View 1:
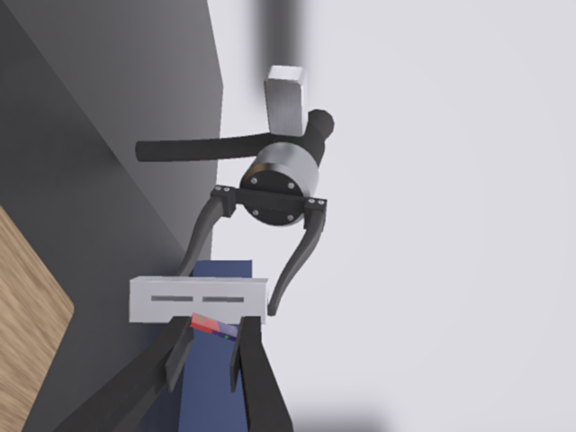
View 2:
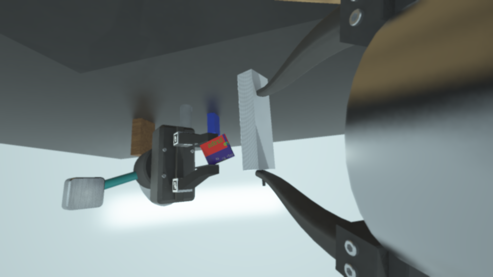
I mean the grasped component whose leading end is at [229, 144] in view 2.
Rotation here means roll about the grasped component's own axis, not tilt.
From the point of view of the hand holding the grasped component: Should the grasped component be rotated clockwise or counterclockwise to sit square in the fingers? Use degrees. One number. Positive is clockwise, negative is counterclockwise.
-21

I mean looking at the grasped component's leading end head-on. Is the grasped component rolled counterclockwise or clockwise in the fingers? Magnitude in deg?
Counterclockwise, 21°

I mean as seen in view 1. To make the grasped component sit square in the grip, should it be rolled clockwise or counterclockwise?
Counterclockwise

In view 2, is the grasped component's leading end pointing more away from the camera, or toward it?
Toward
